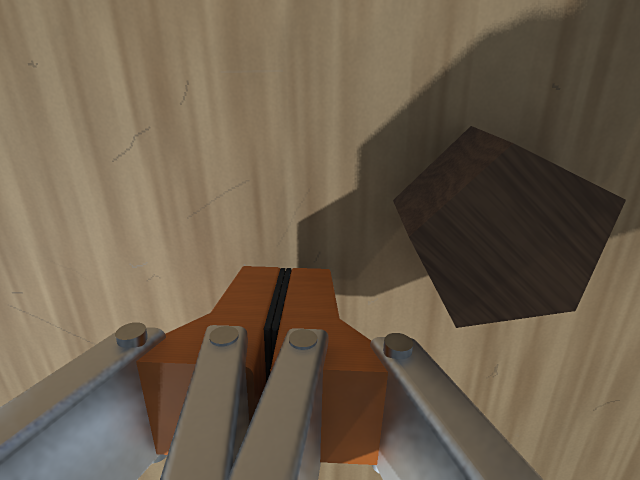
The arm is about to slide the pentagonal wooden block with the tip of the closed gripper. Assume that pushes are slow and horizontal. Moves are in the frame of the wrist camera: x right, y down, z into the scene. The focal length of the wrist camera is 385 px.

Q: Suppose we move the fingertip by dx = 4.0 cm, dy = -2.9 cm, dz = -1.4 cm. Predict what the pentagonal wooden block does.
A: It slides, and turns clockwise by about 35° (seen from above).
